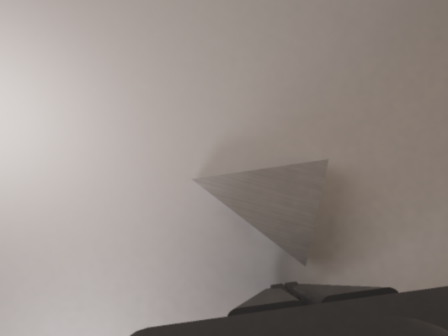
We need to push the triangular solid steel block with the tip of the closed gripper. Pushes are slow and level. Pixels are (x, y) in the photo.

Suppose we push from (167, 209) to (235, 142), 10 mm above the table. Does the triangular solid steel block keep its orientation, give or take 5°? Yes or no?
No
